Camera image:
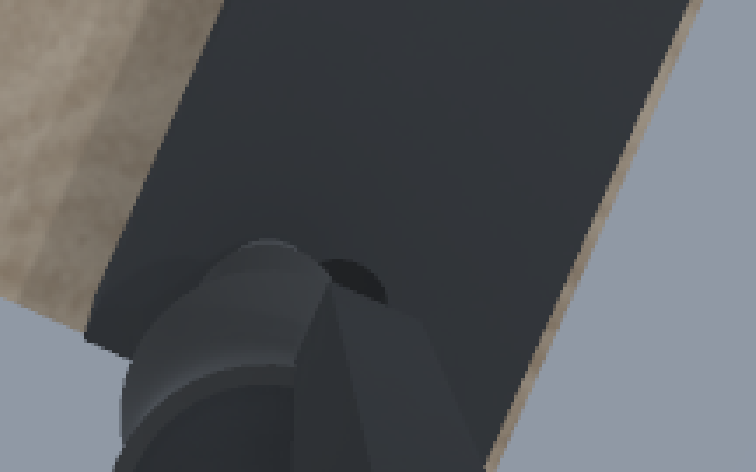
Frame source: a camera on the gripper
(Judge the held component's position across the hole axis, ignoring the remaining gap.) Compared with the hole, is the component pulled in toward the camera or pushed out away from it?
Pulled in
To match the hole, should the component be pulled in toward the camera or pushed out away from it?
Pushed out
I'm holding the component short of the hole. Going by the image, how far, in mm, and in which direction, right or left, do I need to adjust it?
4.6 mm, right
